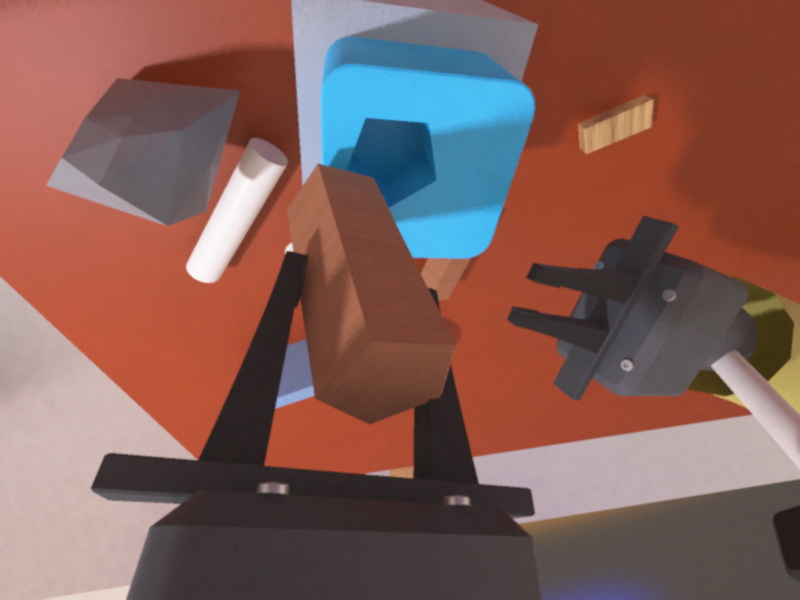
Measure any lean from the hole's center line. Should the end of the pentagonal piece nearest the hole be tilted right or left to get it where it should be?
right
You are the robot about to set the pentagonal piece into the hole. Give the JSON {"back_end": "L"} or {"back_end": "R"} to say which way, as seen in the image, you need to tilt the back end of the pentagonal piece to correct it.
{"back_end": "L"}
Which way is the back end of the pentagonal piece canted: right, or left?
It's canted right.
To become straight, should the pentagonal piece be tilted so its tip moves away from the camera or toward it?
It should be tilted so its tip moves away from the camera.
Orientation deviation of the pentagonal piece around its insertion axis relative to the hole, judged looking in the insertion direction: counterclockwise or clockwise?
clockwise
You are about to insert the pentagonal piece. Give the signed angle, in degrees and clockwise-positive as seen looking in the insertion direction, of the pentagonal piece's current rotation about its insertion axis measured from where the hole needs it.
+16°
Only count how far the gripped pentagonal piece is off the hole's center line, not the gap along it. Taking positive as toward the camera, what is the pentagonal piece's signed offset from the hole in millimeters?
-11.4 mm
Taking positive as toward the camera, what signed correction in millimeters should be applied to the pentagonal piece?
+11.4 mm
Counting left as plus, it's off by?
23.0 mm
